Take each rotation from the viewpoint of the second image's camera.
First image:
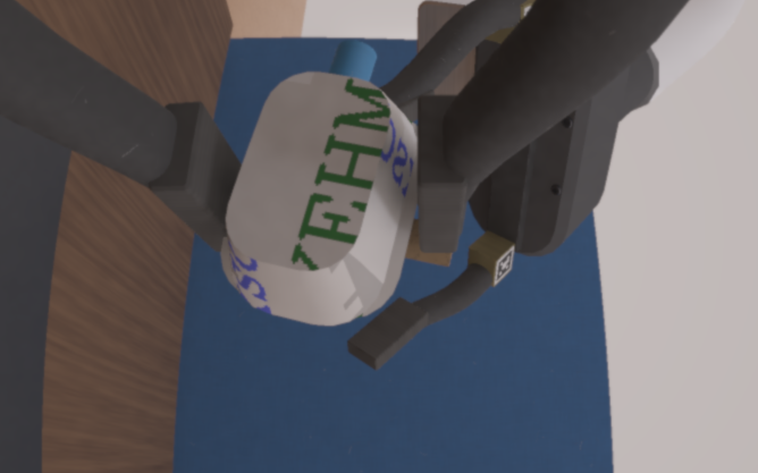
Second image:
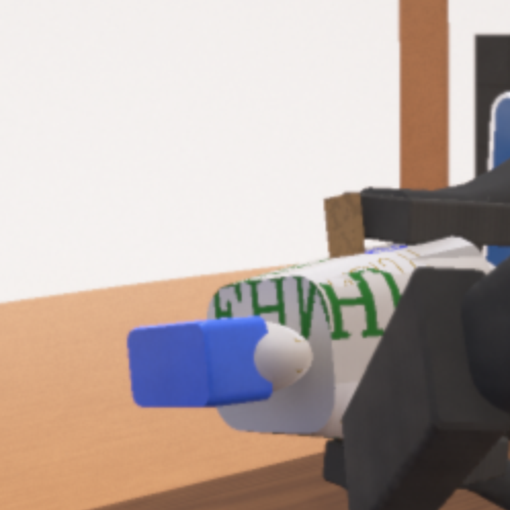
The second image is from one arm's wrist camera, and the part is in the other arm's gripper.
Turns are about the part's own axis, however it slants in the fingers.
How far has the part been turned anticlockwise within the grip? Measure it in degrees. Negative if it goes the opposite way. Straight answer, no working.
12
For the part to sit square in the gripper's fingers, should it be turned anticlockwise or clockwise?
clockwise
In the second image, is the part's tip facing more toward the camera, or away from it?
toward
